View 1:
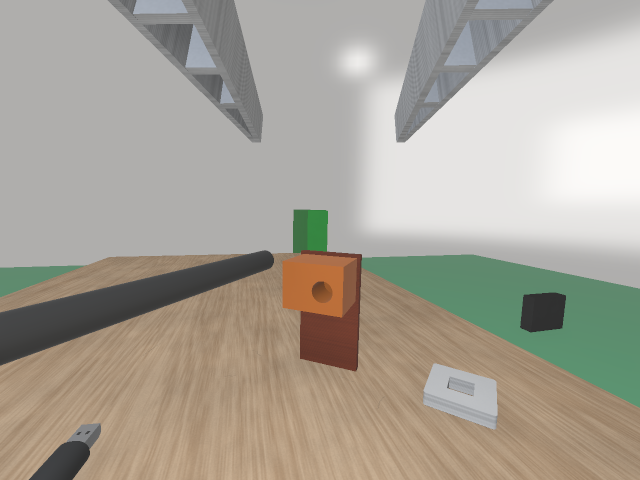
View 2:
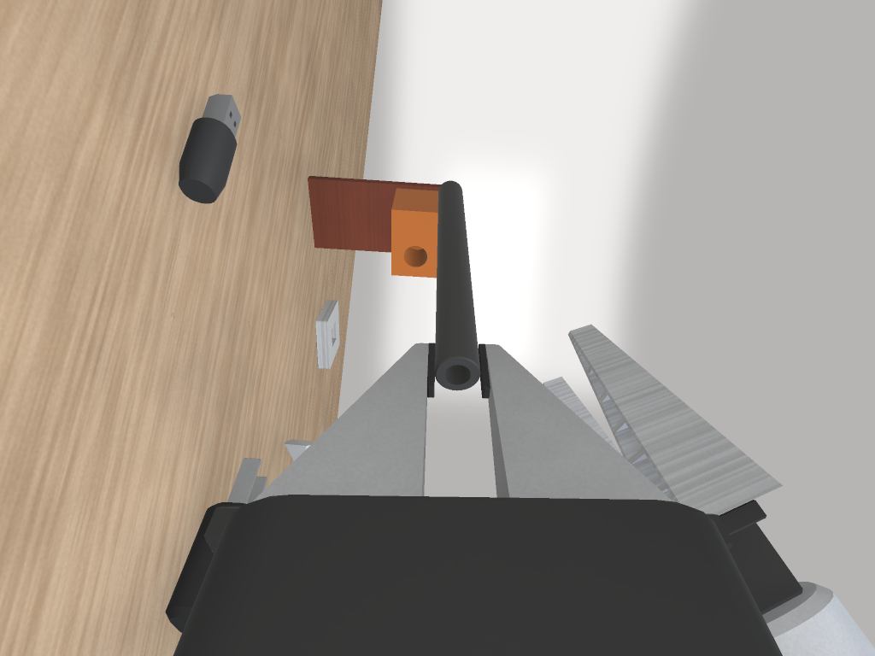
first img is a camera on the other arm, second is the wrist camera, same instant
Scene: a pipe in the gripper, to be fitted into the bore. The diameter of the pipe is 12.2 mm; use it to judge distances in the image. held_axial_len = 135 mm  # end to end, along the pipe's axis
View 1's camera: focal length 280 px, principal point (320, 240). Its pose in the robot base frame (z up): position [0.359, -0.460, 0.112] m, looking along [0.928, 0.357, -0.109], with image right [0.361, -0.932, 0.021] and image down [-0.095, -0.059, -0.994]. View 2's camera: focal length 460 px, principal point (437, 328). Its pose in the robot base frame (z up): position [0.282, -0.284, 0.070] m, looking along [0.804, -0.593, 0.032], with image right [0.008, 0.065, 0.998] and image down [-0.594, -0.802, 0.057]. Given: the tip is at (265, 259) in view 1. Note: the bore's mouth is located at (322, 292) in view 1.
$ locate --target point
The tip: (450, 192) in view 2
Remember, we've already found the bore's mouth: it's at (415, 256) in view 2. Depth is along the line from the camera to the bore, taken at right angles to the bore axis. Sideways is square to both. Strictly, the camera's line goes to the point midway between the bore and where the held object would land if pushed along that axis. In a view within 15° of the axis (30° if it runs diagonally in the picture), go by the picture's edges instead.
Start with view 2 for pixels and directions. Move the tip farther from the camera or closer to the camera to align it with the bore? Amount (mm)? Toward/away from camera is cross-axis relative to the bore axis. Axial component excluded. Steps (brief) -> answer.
View 2: tip at (450, 192), bore at (415, 256)
View 1: tip at (265, 259), bore at (322, 292)
Let g be the gap along the axis, d the offset away from view 2's camera, and s the offset to the right in view 2
s ≈ 16.9 mm
In view 2 it looks -33.4 mm out along the axis: 0.47 g + 0.88 d - 0.06 s = -33.4
In view 1 it looks 16.4 mm out along the axis: 0.44 g - 0.69 d - 0.58 s = 16.4
Solving: g = 1.0 mm, d = -37.3 mm
So: Farther, 37.3 mm

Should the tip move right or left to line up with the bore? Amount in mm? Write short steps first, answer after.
Tip at (450, 192), bore at (415, 256)
Gap along the axis ≈ 1.1 mm
Pushed straight in, it lands at (450, 191)
Its miss has a component of 32.0 px right
Scale that way ≈ 1.9 px/mm
Offset = 32.0 / 1.9 = 16.8 mm
So: Left, 16.8 mm

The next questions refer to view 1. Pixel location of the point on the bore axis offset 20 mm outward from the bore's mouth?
(308, 302)

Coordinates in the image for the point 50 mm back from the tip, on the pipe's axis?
(206, 277)

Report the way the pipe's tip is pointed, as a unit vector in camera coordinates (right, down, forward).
[0.36, -0.09, 0.93]

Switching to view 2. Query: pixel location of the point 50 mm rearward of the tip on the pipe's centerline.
(452, 235)

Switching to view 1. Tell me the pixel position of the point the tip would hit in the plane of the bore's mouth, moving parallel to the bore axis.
(266, 259)
